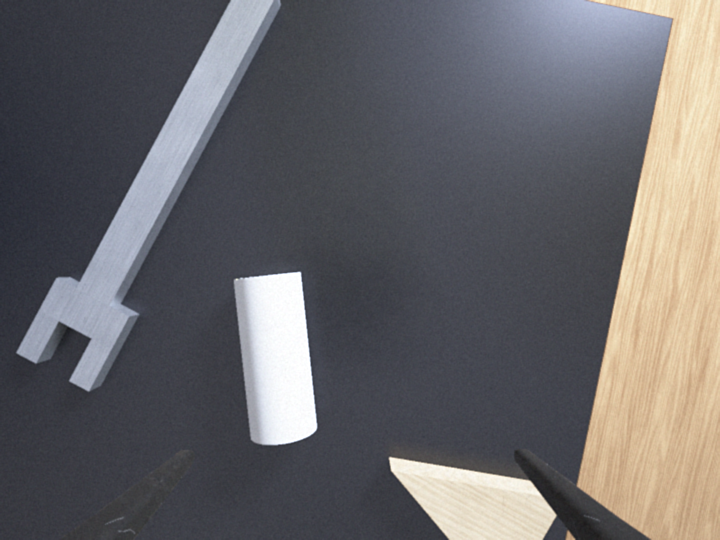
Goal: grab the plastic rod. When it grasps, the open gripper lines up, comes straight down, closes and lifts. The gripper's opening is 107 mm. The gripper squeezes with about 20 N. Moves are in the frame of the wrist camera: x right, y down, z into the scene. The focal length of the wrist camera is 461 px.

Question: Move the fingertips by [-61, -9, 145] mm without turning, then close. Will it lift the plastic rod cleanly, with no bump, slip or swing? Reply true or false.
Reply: true

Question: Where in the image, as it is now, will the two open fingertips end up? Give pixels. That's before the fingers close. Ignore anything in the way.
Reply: [181, 352] and [346, 352]
